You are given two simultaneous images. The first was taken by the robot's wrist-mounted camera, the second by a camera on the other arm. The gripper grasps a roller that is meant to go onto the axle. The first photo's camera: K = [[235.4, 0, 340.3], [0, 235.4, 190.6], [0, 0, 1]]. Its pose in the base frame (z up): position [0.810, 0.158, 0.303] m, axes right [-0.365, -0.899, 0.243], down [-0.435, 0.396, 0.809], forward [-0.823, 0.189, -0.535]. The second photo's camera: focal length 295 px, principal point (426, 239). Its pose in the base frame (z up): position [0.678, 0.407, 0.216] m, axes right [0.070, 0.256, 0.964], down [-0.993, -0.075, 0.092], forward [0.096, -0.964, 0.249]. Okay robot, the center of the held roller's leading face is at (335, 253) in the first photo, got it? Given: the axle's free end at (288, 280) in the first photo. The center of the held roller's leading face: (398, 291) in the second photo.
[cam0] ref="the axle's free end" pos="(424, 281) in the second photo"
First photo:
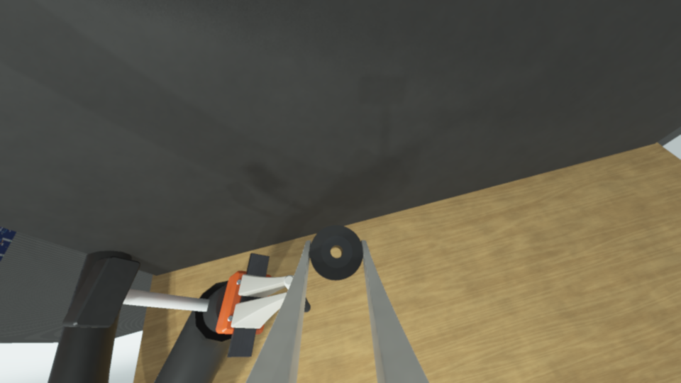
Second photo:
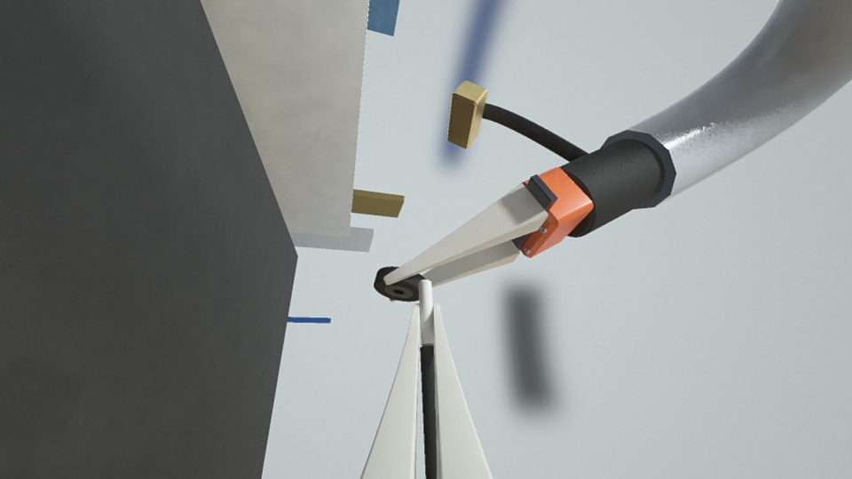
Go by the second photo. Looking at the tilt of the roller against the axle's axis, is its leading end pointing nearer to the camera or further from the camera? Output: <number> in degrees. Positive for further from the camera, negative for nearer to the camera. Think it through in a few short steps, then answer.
Leading end at (398, 291)
10 mm back along its center line: (401, 278)
If it were straight, that would be at (398, 277)
The difference has a component of 0.4 px further from the camera
At about 0.51 px/mm, that's 0.4 / 0.51 = 0.8 mm
Its back end leans asin(0.8 / 10) = 5° that way, so its leading end points nearer to the camera
Answer: -5

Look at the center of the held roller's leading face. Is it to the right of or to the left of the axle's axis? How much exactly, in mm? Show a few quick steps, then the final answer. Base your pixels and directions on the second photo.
Leading end at (398, 291), axle at (424, 281)
Gap along the axis ≈ 4.1 mm
Pushed straight on, it lands at (398, 297)
Its miss has a component of 26.4 px to the left
Scale that way ≈ 1.61 px/mm
Offset = 26.4 / 1.61 = 16.4 mm
Answer: Left, 16.4 mm

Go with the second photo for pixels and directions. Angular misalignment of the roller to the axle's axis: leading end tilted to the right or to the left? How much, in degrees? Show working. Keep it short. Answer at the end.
Leading end at (398, 291)
10 mm back along its center line: (401, 278)
If it were straight, that would be at (398, 277)
The difference has a component of 3.2 px to the right
At about 1.46 px/mm, that's 3.2 / 1.46 = 2.2 mm
Its back end leans asin(2.2 / 10) = 13° that way, so its leading end points to the left
Answer: Left, 13 degrees

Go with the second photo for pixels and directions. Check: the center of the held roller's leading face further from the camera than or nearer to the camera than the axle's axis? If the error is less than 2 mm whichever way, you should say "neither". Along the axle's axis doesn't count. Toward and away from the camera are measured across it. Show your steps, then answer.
The second photo: leading end at (398, 291), axle at (424, 281)
The first photo: leading end at (335, 253), axle at (288, 280)
Let g be the gap along the axis, d the offset away from the second photo's camera, and s the offset to the right in the second photo
s ≈ -16.4 mm
In the second photo it looks -6.1 mm out along the axis: 0.94 g - 0.33 d - 0.02 s = -6.1
In the first photo it looks 34.4 mm across the axis (right is positive): 0.8 d - 0.61 s = 34.4
Solving: g = 3.9 mm, d = 30.5 mm
Answer: Further
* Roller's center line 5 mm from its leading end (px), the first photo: (336, 252)
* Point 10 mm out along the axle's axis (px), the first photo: (286, 276)
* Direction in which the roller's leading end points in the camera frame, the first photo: [-0.10, 0.37, 0.92]
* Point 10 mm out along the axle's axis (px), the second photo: (423, 265)
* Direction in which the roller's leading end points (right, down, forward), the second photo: [-0.16, 0.83, -0.54]
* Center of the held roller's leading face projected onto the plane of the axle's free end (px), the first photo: (335, 255)

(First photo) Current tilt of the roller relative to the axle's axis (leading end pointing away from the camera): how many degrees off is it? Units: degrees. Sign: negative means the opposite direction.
14

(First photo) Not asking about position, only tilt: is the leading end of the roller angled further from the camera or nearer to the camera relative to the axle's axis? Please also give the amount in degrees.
Further, 14 degrees
